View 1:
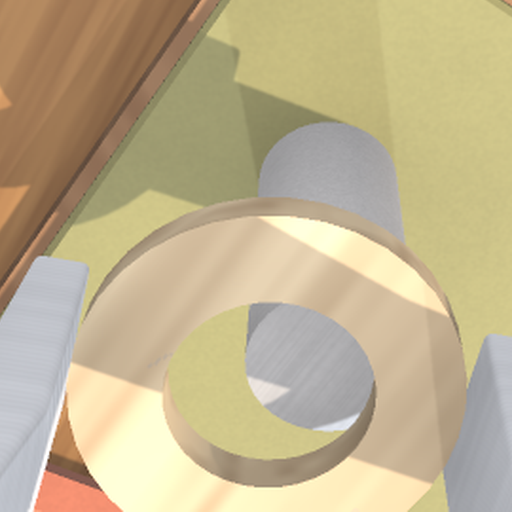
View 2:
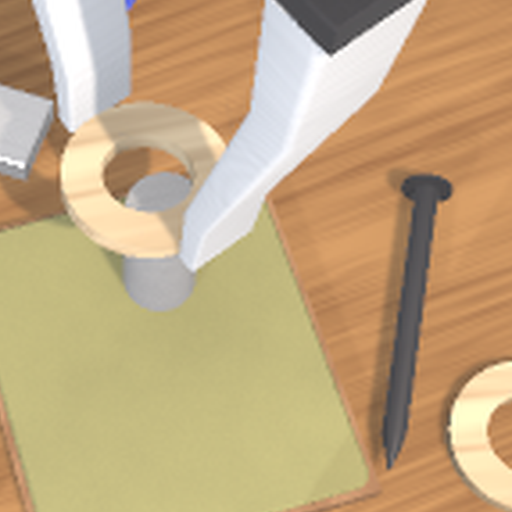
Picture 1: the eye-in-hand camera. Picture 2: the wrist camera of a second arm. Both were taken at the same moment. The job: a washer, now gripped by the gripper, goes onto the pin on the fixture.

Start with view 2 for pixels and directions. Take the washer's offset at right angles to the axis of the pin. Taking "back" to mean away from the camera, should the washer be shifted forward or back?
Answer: forward
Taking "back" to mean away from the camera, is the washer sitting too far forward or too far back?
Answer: too far back
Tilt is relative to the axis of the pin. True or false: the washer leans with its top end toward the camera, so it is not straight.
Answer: False
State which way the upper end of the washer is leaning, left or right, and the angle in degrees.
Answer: Right, 3 degrees
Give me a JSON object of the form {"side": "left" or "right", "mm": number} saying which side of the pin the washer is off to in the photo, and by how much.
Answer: {"side": "left", "mm": 5}
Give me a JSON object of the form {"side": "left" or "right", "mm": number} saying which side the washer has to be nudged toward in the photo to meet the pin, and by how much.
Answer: {"side": "right", "mm": 5}
